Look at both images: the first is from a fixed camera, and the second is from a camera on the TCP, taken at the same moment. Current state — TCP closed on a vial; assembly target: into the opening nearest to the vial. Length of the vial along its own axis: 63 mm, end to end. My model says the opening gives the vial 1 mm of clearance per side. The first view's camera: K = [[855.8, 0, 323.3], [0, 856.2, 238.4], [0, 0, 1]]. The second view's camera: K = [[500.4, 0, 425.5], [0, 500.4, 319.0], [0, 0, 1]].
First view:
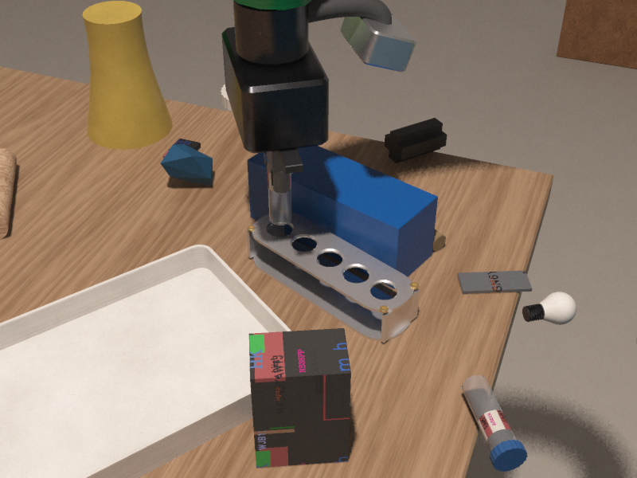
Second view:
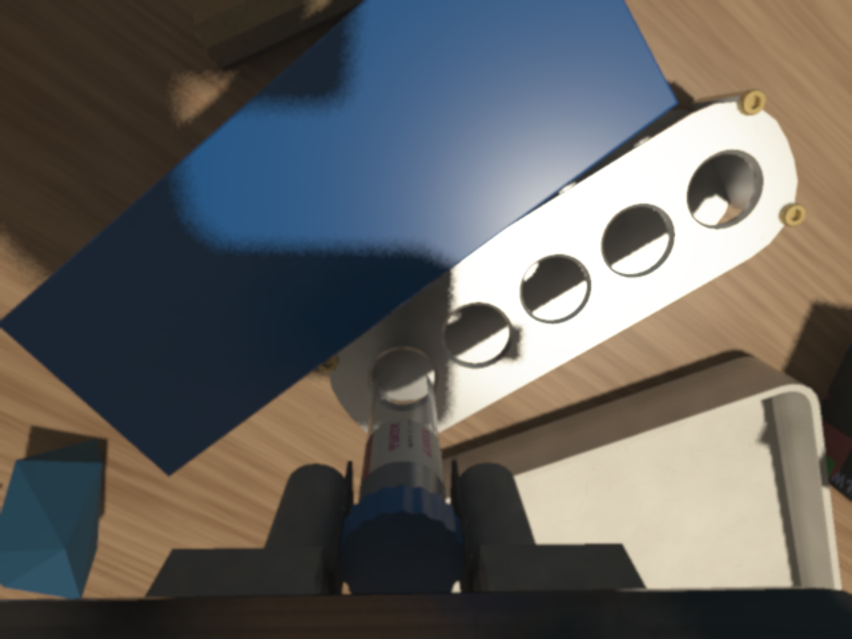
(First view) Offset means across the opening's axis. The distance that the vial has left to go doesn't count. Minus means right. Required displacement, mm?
0.7 mm
